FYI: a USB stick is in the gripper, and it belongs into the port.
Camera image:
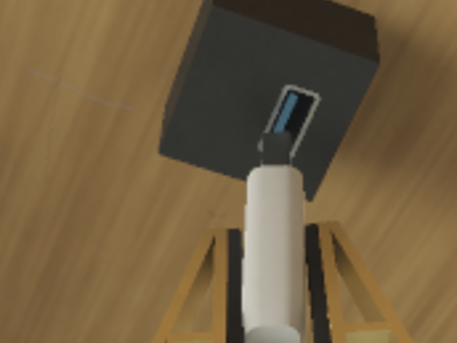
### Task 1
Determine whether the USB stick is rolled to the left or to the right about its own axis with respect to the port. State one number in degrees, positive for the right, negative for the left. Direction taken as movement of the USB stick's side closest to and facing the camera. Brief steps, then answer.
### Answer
Across its tip, its midline runs from [263, 163] to [291, 162]
Matched to the port, that would run from [264, 158] to [290, 166]
So it's rolled about 23° to the left
Answer: -23
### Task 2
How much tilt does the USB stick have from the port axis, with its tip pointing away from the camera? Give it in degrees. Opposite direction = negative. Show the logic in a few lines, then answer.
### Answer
If it were straight, the USB stick would be seen about 35° from end-on
It's seen about 35° from end-on
Its back end leans 35 - 35 = 0°
Answer: 0
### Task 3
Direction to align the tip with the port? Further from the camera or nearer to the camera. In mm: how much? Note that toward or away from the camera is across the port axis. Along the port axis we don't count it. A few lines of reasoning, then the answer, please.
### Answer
Tip at [277, 162], port at [288, 122]
Gap along the axis ≈ 5.9 mm
Pushed straight in, it lands at [278, 142]
Its miss has a component of 19.2 px further from the camera
Scale that way ≈ 5.12 px/mm
Offset = 19.2 / 5.12 = 3.8 mm
Answer: 3.8 mm nearer
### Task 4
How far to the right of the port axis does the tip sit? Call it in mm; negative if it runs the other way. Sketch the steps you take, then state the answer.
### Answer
Tip at [277, 162], port at [288, 122]
Gap along the axis ≈ 5.9 mm
Pushed straight in, it lands at [278, 142]
Its miss has a component of 10.5 px to the left
Scale that way ≈ 6.07 px/mm
Offset = 10.5 / 6.07 = 1.7 mm
Answer: -1.7
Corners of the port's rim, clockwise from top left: [288, 87], [316, 97], [289, 156], [261, 147]
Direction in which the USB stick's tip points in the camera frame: [0.00, -0.66, 0.75]
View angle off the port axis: 33°
